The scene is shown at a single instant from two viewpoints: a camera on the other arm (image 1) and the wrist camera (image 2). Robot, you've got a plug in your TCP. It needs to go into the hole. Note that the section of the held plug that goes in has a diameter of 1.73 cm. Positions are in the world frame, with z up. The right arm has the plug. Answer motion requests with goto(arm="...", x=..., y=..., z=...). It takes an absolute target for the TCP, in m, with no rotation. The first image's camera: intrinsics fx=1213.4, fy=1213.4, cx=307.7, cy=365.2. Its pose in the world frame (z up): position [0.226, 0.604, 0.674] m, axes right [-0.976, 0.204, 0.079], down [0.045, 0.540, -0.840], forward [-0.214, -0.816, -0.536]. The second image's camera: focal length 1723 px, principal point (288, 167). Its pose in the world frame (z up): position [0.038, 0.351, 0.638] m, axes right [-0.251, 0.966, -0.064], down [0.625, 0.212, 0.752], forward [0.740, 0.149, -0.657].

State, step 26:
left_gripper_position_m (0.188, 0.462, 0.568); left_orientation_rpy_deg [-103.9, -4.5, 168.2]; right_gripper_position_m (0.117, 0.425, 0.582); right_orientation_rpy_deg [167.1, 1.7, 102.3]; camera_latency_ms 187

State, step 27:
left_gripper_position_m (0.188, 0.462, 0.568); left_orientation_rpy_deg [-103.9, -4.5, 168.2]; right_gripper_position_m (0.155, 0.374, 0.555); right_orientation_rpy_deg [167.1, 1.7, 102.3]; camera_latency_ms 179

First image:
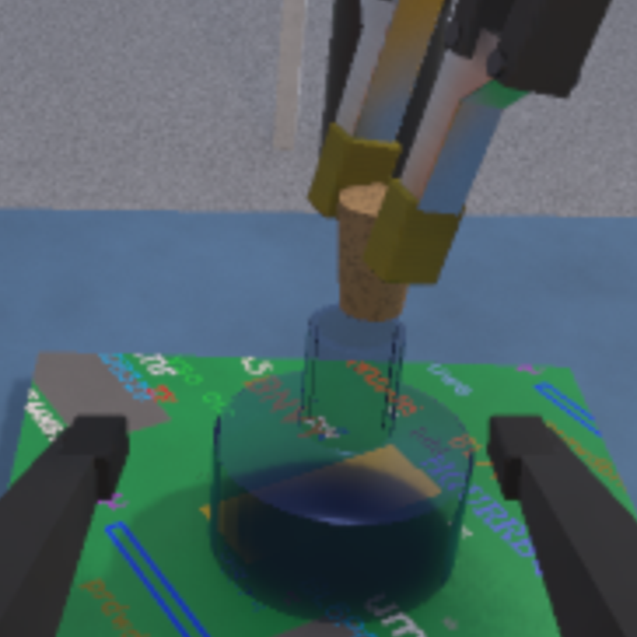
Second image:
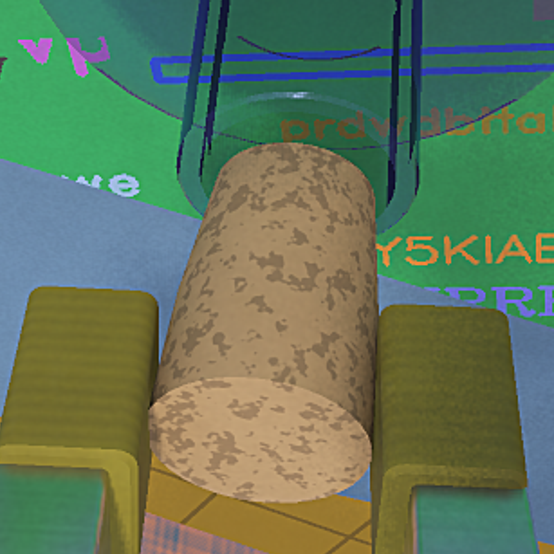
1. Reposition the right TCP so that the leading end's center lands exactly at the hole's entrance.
goto(arm="right", x=0.158, y=0.375, z=0.550)
